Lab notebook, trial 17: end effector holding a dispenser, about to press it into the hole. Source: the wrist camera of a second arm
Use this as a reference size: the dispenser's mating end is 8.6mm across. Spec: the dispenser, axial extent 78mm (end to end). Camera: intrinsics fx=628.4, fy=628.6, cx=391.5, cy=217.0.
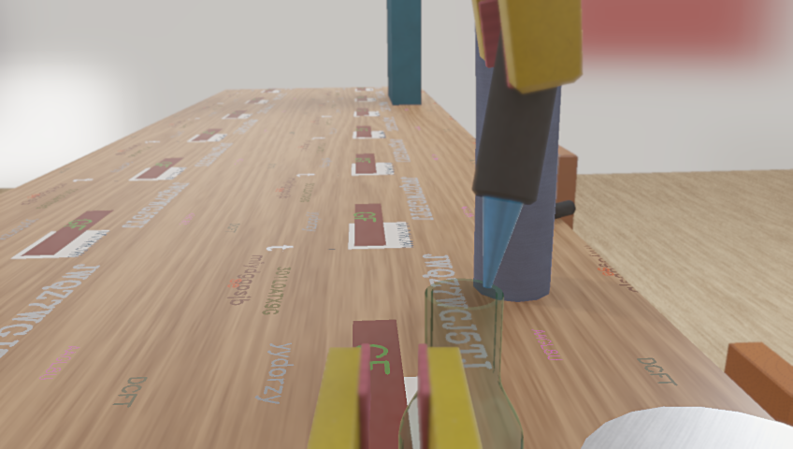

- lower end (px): (486, 287)
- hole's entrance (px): (464, 293)
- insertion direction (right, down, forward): [0.01, 0.96, 0.29]
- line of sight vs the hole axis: 66.4°
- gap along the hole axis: 5 mm
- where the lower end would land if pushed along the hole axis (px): (486, 308)

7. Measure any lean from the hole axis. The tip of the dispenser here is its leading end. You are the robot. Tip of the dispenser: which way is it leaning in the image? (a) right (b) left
b

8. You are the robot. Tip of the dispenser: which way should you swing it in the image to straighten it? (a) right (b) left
a

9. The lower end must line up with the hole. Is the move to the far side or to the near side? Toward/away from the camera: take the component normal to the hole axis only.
far side

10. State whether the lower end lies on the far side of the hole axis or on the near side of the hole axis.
near side

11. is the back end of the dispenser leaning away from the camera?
yes
